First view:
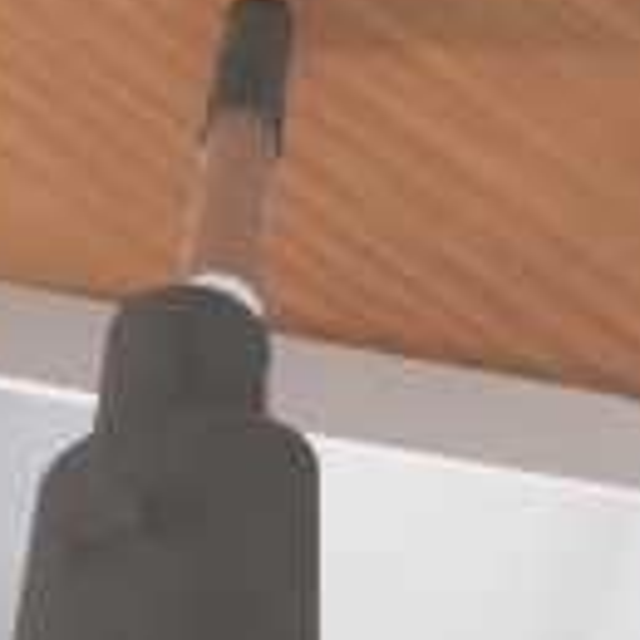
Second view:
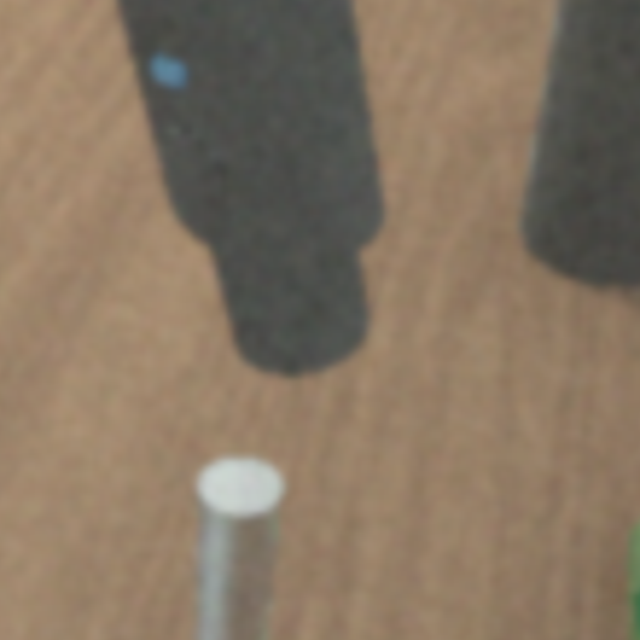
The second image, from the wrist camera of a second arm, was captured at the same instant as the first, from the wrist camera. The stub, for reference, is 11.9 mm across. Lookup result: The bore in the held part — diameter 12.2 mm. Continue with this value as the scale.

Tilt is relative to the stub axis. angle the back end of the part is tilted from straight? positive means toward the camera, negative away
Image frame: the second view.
+8°

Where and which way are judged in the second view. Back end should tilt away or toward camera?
away

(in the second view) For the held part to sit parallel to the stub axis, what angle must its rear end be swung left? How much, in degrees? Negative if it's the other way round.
-13

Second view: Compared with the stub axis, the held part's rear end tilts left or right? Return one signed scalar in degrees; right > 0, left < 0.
-13

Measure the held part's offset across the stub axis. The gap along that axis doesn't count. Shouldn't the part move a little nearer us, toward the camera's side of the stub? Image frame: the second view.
Yes

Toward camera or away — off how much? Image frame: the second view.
5.1 mm away from the camera.
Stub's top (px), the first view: (215,314)
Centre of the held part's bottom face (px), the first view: (188,344)
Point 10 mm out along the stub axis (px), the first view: (210,349)
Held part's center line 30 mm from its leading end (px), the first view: (171,541)
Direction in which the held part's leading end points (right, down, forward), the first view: [0.03, -0.65, 0.76]
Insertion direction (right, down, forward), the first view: [0.05, -0.43, 0.90]
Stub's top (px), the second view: (240,485)
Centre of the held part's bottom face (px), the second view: (301,328)
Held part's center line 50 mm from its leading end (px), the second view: (237,22)
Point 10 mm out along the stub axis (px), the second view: (244,432)
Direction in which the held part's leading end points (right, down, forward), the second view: [0.12, 0.63, 0.77]
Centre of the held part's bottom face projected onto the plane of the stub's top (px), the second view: (289,465)
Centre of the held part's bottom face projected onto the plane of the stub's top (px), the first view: (203,256)
